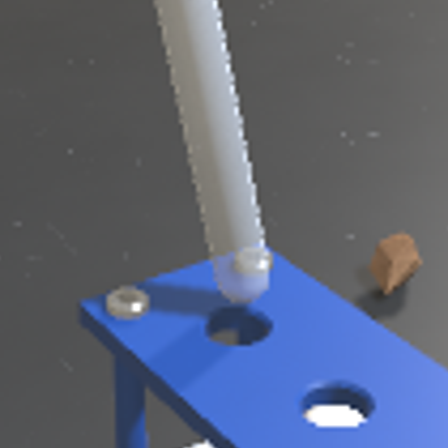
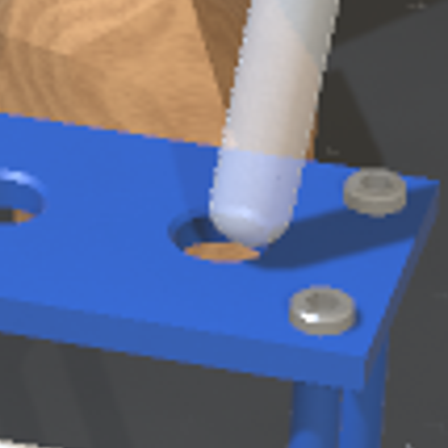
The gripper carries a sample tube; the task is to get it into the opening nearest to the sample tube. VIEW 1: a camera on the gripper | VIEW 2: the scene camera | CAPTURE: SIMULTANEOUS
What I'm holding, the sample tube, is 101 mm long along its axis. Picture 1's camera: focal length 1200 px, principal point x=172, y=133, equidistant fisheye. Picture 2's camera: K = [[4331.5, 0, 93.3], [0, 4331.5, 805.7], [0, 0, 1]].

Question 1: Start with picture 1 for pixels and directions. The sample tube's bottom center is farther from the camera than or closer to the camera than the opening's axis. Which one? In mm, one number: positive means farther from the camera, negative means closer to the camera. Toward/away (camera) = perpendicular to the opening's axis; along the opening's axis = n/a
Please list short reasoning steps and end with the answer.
Picture 1: bottom at x=247, y=297, opening at x=236, y=325
Picture 2: bottom at x=243, y=242, opening at x=222, y=233
Let g be the gap along the axis, d the offset away from picture 1's camera, and s the offset to the right in picture 1
s ≈ 1.5 mm
In picture 1 it looks 4.3 mm out along the axis: 0.84 g + 0.55 d = 4.3
In picture 2 it looks -0.8 mm out along the axis: 0.86 g - 0.38 d - 0.33 s = -0.8
Solving: g = 1.9 mm, d = 5.0 mm
So: 5.0

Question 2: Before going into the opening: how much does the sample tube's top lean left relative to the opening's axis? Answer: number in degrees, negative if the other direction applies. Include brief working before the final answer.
Bottom at x=247, y=297
30 mm back along its center line: x=210, y=117
If it were straight, that would be at x=253, y=114
The difference has a component of 42.8 px left
At about 7.15 px/mm, that's 42.8 / 7.15 = 6.0 mm
Its top leans asin(6.0 / 30) = 12° that way, so its bottom points right
So: 12
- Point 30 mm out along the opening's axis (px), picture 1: x=241, y=140
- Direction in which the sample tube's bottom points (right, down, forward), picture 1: [0.20, 0.90, 0.39]
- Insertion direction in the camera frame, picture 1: [0.00, 0.91, 0.41]
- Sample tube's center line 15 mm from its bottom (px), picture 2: x=274, y=99
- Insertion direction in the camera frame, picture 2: [-0.02, 0.79, 0.62]
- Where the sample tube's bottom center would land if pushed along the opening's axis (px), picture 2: x=242, y=258
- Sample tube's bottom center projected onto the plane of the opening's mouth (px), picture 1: x=246, y=308

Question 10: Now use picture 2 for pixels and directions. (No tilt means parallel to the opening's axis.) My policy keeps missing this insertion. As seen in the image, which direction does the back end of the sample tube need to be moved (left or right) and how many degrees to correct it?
Left, 9 degrees
